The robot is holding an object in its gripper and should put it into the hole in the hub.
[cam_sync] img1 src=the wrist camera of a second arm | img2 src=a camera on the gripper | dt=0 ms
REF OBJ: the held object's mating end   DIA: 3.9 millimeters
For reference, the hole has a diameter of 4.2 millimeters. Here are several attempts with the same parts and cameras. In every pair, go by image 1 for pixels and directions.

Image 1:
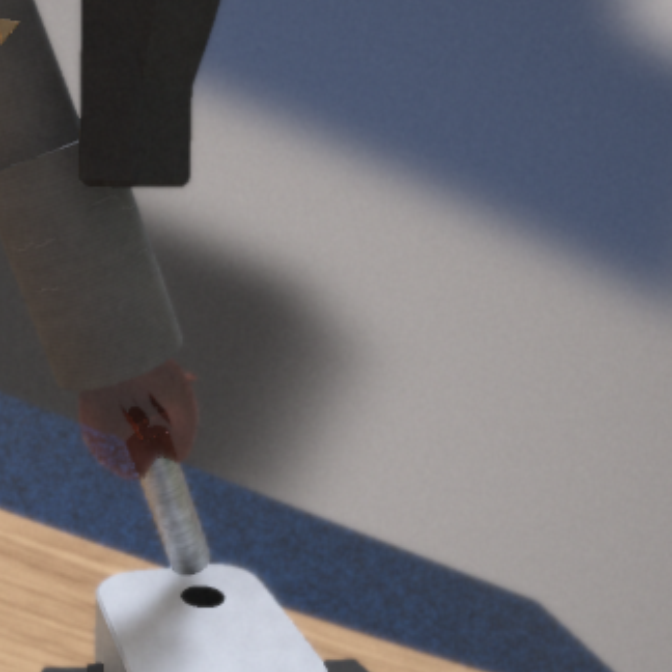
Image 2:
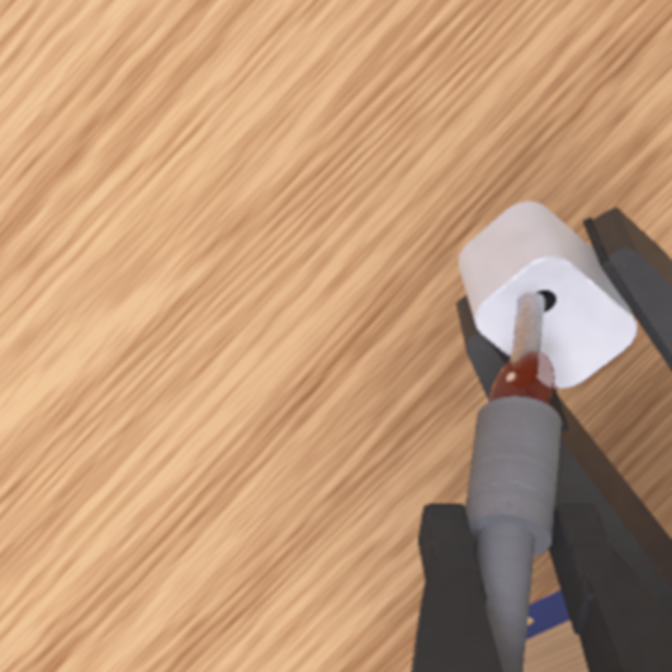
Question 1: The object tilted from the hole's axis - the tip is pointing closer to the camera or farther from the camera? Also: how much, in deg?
Farther, 8 degrees

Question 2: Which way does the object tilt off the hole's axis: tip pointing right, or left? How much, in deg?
Right, 19 degrees

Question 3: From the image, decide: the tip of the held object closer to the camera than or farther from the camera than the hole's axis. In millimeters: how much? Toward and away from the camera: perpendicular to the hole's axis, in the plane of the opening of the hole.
Farther, 2.5 mm
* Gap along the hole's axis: 2.1 mm

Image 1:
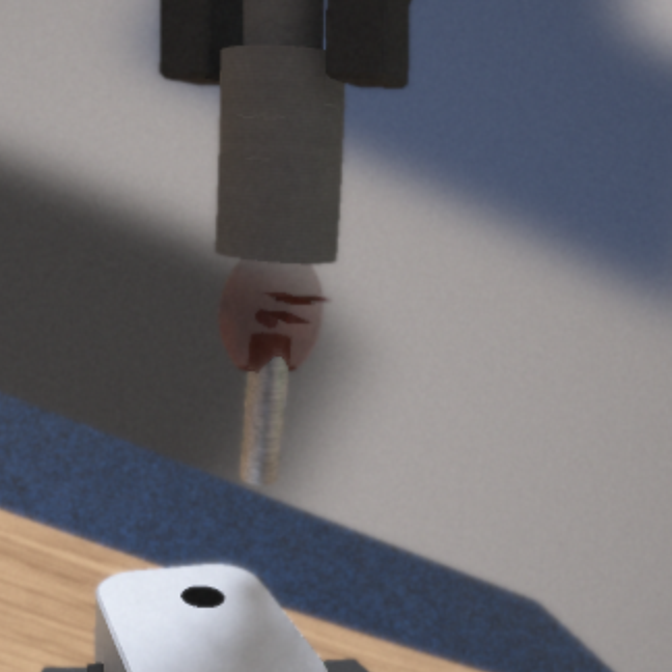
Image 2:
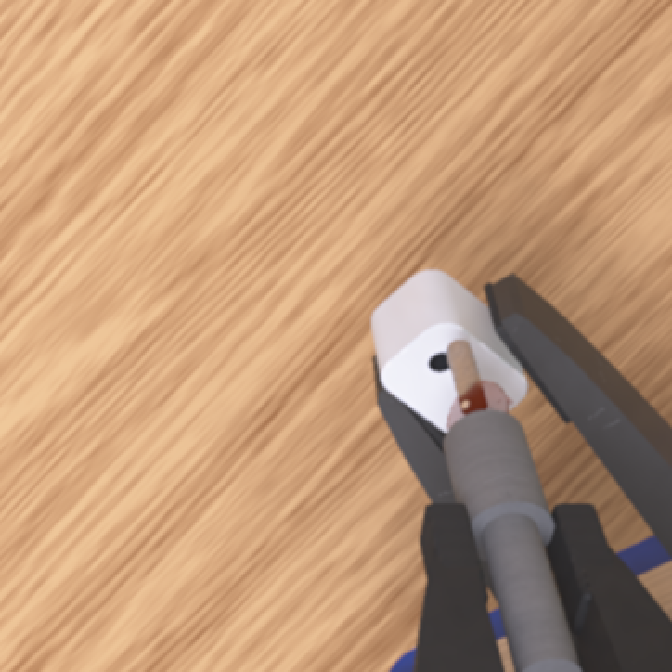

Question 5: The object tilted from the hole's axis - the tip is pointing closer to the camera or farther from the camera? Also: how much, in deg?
0 degrees

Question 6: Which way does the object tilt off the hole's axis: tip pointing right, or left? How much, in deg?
0 degrees

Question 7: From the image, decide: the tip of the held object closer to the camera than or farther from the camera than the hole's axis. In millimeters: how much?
Farther, 8.2 mm
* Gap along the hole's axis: 9.1 mm
